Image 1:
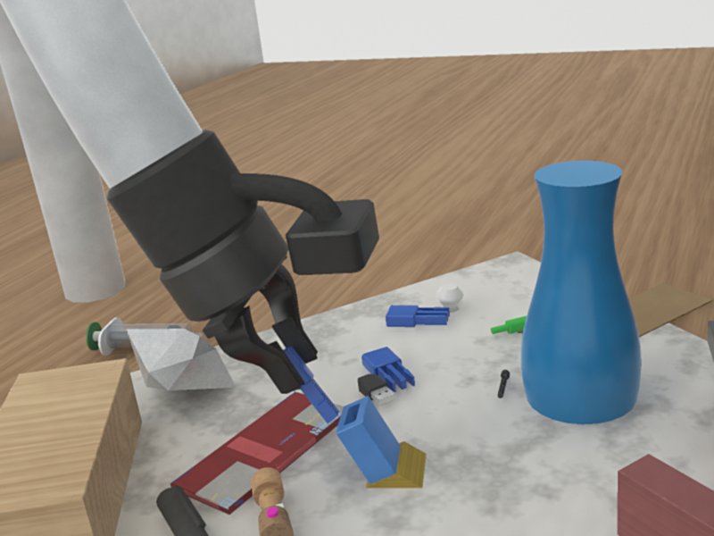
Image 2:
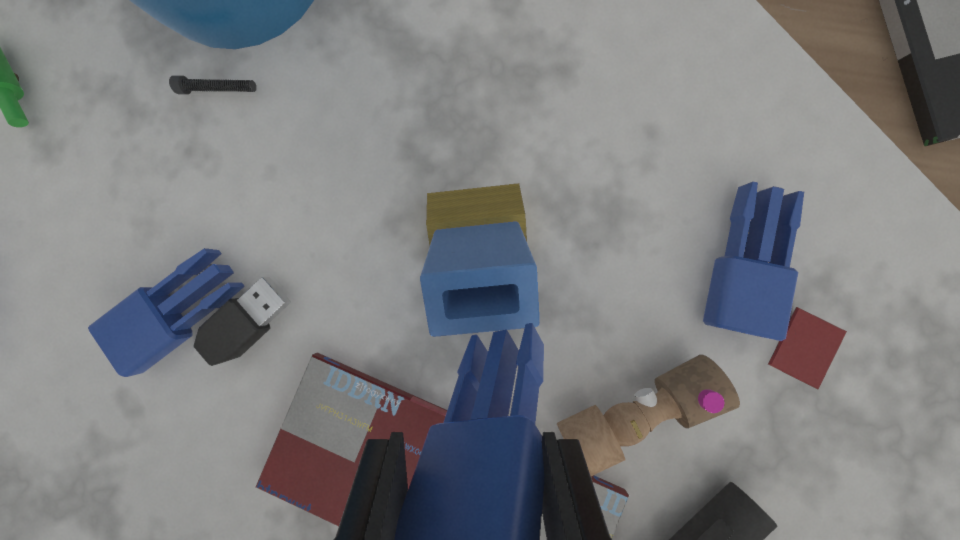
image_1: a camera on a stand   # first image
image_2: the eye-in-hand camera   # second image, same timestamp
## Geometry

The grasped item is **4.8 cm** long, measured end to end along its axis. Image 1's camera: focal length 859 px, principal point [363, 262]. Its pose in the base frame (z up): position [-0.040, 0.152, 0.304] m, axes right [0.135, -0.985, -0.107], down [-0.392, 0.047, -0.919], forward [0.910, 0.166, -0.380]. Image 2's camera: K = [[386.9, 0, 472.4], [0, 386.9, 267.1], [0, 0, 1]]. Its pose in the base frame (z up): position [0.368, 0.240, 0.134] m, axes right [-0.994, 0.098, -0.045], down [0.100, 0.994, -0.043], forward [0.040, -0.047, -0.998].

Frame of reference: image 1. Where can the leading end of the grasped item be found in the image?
[333, 417]
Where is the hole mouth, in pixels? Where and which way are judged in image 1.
[352, 414]
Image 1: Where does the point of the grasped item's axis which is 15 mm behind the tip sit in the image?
[317, 396]
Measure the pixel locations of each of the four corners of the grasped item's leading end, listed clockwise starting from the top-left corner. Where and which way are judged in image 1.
[329, 419], [339, 411], [338, 415], [327, 424]
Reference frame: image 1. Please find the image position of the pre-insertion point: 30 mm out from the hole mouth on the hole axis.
[324, 372]
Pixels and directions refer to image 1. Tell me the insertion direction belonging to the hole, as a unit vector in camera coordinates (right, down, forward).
[0.51, 0.82, 0.28]
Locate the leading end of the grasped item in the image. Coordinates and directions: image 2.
[506, 340]
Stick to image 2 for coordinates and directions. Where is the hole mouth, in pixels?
[481, 302]
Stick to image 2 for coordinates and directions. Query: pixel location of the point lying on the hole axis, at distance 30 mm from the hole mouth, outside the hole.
[484, 380]
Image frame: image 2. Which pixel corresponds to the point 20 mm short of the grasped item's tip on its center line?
[491, 412]
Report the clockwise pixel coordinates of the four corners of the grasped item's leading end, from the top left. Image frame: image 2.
[470, 335], [532, 322], [544, 345], [484, 356]
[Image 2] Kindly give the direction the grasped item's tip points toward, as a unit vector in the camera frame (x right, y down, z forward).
[0.22, -0.57, 0.79]
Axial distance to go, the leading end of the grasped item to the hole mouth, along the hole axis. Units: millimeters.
5.2 mm
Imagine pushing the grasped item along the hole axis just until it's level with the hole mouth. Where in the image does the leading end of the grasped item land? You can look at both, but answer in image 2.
[505, 329]
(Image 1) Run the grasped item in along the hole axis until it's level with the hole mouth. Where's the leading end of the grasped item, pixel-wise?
[338, 424]
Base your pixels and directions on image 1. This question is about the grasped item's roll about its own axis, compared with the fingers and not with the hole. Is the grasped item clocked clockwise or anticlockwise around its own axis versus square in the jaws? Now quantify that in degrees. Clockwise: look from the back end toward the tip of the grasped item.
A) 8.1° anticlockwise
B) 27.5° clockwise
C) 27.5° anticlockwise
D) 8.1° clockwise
C
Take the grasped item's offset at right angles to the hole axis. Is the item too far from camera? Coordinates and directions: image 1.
No
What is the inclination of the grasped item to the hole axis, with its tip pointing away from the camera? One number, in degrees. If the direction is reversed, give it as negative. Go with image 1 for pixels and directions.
-18.4
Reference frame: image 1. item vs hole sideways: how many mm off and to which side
9.7 mm, left
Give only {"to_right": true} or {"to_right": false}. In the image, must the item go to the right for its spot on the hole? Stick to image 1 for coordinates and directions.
{"to_right": true}
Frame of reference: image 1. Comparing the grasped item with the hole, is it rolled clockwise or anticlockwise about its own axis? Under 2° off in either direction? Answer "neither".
anticlockwise
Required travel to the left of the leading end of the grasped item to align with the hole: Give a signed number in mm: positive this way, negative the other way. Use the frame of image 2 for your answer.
5.3
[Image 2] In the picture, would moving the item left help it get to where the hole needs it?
Yes
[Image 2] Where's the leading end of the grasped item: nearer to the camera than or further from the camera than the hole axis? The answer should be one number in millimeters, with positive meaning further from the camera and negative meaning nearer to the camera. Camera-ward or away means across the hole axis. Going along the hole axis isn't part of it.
8.3
